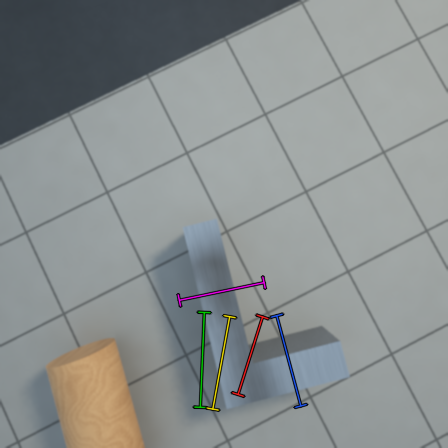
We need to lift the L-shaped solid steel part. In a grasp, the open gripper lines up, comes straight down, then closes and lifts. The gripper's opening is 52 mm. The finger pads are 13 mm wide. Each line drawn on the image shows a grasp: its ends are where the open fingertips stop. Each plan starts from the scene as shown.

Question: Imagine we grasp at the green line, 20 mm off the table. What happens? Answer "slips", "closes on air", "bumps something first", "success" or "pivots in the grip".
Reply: bumps something first

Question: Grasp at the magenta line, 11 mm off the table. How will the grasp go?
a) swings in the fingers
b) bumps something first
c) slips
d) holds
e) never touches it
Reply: d

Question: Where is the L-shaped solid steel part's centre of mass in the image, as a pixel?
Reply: (245, 323)

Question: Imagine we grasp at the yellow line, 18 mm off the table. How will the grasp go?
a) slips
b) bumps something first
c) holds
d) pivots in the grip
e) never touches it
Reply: b
